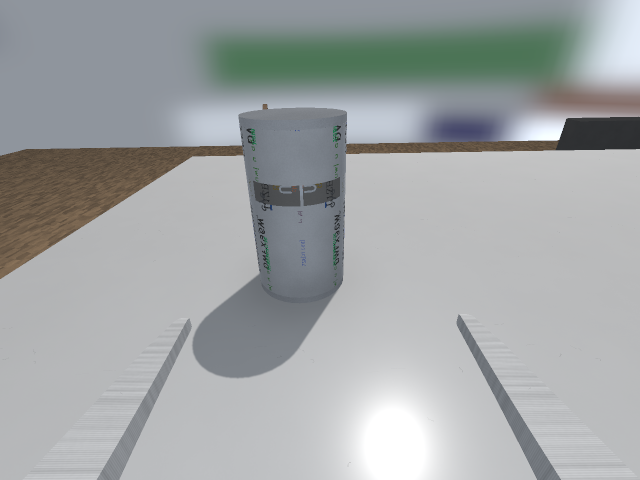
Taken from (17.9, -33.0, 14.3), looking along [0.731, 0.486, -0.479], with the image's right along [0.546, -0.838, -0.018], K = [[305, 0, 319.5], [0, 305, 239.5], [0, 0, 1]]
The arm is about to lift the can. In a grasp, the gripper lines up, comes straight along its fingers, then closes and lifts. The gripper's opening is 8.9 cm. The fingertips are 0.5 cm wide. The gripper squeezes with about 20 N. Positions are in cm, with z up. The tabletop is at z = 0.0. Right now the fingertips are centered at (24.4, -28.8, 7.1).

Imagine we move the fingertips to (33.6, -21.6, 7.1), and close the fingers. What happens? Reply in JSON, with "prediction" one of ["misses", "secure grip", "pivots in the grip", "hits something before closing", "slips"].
{"prediction": "secure grip"}

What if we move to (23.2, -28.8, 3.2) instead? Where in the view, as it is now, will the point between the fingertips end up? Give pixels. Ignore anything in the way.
(308, 418)

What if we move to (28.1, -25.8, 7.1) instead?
(311, 247)
